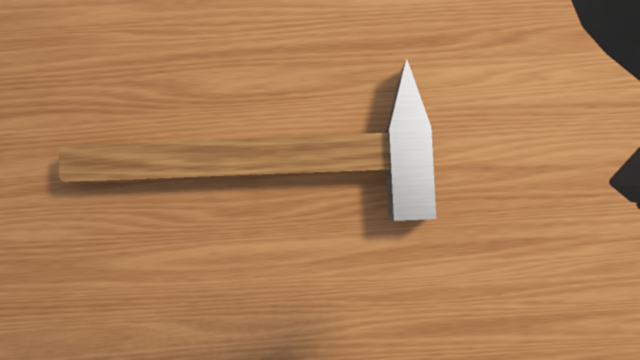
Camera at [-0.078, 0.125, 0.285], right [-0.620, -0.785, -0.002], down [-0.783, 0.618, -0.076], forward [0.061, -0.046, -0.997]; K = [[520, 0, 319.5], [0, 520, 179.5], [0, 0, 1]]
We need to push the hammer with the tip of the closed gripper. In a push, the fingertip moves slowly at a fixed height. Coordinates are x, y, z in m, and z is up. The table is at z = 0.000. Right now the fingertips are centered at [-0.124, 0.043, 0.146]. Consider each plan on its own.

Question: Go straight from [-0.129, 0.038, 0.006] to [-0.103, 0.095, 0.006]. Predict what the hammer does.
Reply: It slides, and turns clockwise by about 35° (seen from above).

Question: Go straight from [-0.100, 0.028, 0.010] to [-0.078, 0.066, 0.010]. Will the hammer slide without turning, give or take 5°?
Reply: Yes.

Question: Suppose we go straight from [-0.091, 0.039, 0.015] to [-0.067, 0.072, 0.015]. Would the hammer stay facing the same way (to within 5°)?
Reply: No

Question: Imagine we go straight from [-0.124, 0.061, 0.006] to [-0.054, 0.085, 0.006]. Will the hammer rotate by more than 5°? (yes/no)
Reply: yes

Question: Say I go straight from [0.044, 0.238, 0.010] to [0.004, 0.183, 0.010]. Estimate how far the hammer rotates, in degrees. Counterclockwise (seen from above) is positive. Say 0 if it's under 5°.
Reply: 0

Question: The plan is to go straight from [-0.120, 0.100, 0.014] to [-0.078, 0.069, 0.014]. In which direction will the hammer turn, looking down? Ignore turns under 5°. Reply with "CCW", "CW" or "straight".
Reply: CCW

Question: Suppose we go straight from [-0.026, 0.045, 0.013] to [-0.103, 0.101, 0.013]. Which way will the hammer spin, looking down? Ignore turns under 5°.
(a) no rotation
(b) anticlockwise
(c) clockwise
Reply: b

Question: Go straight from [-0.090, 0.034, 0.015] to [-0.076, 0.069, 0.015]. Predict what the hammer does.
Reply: It slides along with almost no turn.
